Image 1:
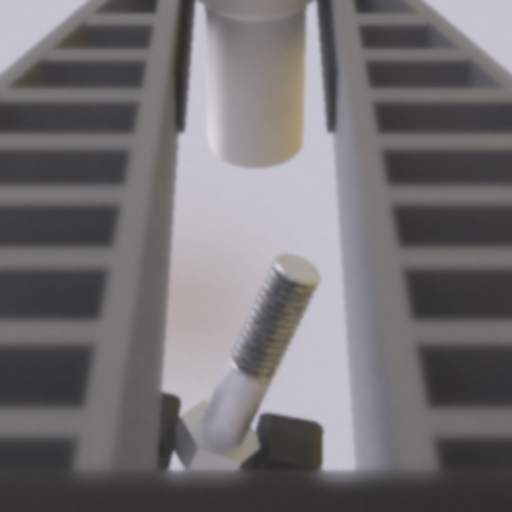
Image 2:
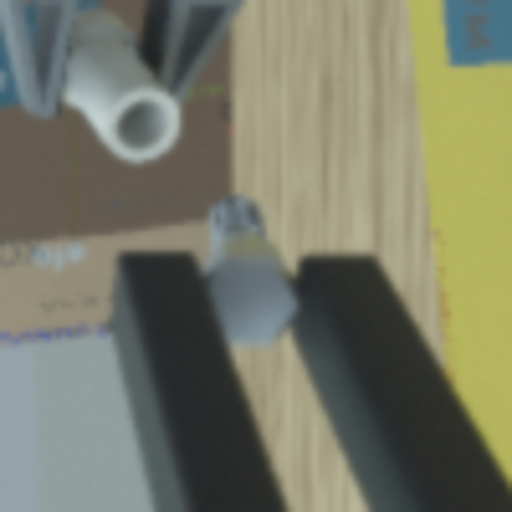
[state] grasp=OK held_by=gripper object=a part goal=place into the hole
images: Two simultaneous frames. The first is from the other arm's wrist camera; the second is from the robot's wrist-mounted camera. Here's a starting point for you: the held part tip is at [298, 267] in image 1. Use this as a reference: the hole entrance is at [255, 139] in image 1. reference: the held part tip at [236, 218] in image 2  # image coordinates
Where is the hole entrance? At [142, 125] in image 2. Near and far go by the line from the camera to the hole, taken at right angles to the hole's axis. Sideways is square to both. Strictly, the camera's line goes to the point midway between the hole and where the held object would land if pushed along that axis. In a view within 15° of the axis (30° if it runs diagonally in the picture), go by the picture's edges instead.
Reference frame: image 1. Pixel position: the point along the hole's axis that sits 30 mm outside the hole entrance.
[255, 345]
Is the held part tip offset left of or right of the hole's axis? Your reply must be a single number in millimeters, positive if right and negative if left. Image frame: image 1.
4.8
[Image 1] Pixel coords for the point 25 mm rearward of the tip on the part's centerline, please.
[219, 435]
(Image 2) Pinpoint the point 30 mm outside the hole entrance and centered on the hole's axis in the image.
[233, 244]
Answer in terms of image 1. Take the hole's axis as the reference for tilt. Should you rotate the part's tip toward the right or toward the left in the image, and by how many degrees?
Toward the left, 22°
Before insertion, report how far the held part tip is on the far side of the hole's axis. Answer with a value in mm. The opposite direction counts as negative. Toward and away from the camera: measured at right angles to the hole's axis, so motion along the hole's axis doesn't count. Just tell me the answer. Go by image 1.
2.5
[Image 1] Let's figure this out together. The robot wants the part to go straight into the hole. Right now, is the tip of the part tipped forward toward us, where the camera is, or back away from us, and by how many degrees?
Back away from us, 12 degrees.
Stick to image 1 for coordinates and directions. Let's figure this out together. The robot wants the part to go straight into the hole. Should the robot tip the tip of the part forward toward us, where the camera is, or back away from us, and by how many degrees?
Forward toward us, 12 degrees.
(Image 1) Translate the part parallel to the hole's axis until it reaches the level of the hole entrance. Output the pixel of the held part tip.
[301, 126]
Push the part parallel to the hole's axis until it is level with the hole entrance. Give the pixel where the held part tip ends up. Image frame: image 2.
[175, 142]
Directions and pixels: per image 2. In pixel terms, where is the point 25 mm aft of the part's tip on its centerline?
[246, 289]
